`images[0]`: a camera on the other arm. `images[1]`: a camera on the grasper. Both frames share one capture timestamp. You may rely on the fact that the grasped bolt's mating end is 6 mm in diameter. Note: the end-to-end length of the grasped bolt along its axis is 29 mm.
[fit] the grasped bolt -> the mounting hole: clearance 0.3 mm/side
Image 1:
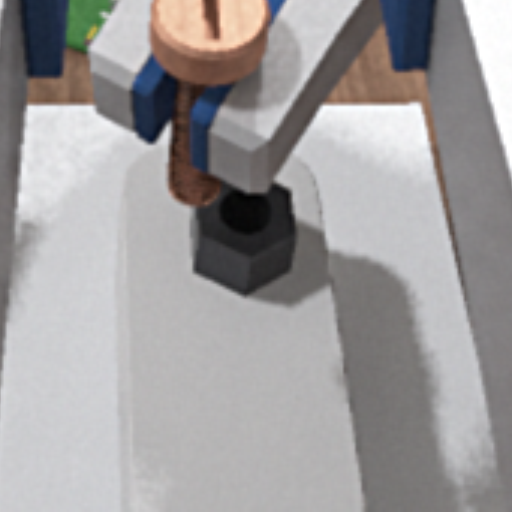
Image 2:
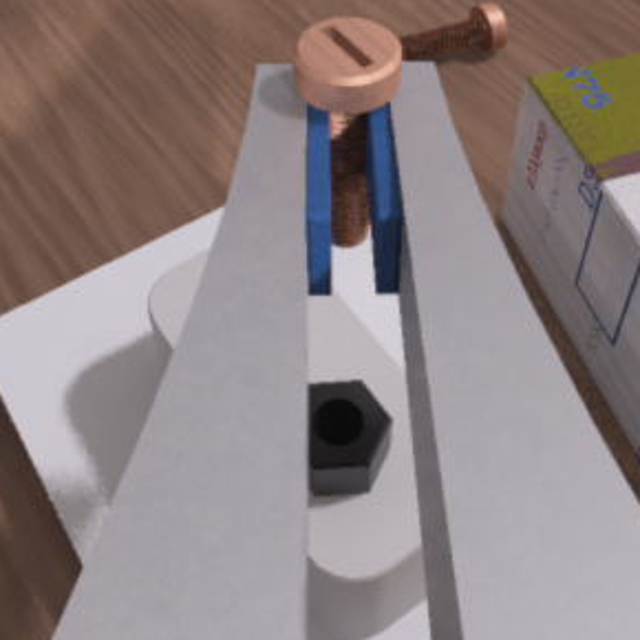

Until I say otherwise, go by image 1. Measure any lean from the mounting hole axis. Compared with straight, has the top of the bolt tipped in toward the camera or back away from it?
It has tipped 2 degrees in toward the camera.
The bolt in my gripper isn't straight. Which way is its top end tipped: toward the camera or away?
Toward the camera.
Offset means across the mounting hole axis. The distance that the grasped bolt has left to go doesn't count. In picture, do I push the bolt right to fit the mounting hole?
Yes
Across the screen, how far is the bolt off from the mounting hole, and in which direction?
6 mm to the left
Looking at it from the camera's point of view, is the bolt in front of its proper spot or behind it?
front
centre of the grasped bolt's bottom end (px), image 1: [193, 184]
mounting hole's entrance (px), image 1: [245, 211]
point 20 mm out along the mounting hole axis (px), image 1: [262, 105]
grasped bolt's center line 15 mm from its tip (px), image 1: [202, 97]
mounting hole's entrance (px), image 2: [338, 421]
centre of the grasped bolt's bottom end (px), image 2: [345, 231]
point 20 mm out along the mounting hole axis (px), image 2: [338, 331]
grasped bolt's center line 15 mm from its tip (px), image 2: [346, 141]
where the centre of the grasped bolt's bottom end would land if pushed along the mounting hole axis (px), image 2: [344, 328]
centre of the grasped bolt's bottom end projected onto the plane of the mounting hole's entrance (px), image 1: [180, 293]
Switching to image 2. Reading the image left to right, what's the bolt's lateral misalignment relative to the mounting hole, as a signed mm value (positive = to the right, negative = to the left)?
+1 mm
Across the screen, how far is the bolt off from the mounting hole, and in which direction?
1 mm to the right
